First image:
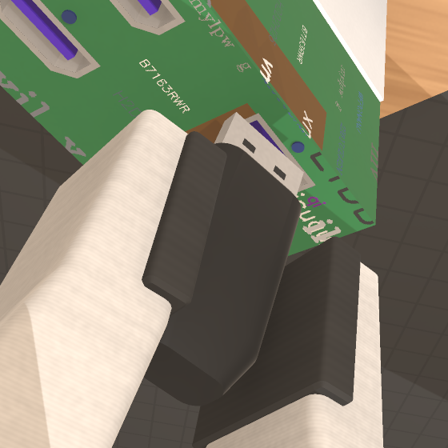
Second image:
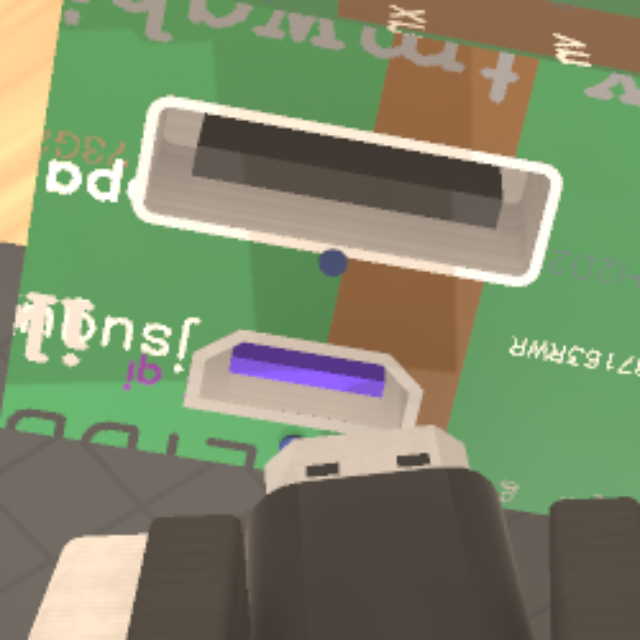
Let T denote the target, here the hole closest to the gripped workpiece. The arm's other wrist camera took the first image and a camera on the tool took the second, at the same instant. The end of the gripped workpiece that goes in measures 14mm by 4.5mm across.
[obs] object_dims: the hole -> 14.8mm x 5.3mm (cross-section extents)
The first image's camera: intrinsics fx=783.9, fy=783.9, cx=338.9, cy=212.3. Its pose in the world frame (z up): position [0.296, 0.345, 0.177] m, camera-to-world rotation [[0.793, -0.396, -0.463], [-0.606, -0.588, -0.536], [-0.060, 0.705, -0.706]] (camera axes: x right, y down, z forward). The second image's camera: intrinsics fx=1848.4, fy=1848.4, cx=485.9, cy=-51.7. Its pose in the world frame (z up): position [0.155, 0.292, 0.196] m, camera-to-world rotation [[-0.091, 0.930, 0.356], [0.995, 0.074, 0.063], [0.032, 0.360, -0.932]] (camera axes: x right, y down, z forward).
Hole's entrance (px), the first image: (269, 158)
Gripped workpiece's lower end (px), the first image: (261, 149)
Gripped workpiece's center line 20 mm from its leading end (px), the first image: (225, 240)
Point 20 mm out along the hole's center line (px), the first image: (252, 251)
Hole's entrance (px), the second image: (306, 383)
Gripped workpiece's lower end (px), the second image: (365, 457)
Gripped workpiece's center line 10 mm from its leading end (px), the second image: (376, 545)
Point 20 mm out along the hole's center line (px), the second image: (287, 572)
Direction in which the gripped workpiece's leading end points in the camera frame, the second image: [-0.14, -0.31, 0.94]
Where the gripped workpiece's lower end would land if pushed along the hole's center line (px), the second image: (366, 422)
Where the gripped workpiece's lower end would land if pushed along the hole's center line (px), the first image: (264, 131)
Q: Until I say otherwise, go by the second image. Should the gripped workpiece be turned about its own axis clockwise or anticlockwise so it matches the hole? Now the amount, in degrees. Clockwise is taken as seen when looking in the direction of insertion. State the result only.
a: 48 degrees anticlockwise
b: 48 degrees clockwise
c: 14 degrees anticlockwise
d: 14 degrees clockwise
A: d
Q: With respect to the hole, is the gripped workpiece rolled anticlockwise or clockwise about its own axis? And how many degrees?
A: 14 degrees anticlockwise
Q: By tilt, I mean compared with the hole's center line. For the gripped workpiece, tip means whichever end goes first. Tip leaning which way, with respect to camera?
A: Away from the camera.
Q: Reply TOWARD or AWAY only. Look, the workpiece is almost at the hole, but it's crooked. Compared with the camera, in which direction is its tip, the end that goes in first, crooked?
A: AWAY
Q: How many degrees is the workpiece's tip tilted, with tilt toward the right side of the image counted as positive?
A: -6°
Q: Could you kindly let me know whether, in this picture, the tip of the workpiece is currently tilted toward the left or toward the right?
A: The tip is tilted toward the left.
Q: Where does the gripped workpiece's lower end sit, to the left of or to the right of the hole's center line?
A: Right
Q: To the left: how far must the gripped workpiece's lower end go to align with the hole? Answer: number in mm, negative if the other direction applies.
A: 4.5
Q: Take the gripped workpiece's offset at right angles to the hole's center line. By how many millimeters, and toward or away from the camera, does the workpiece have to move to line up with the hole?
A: 3.0 mm toward the camera.
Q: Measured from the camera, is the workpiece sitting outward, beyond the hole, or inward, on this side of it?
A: Outward
